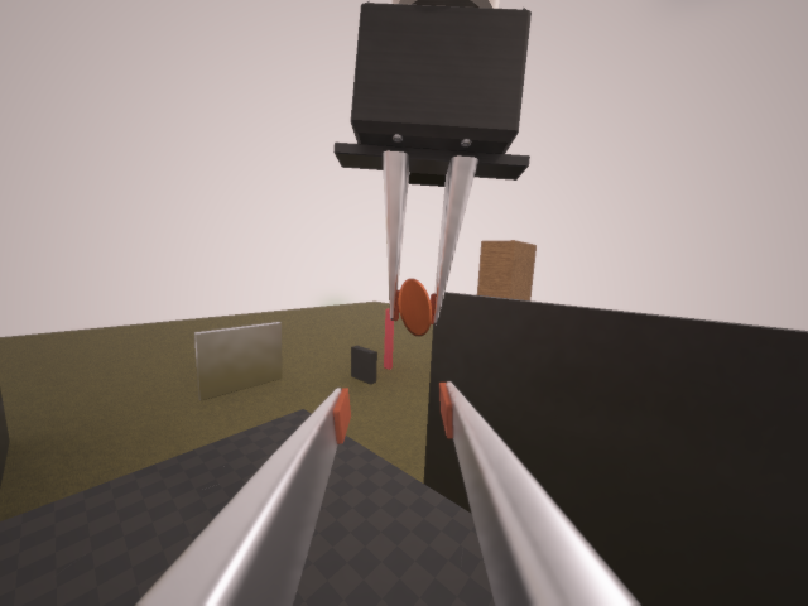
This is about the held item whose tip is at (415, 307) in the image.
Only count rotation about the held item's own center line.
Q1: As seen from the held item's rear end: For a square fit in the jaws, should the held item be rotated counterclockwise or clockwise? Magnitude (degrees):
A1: 16 deg counterclockwise
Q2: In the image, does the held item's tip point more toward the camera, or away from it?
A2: toward
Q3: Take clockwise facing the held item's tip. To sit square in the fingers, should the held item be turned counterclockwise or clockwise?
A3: clockwise
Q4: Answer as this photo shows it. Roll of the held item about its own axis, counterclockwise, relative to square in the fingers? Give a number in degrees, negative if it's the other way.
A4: 16
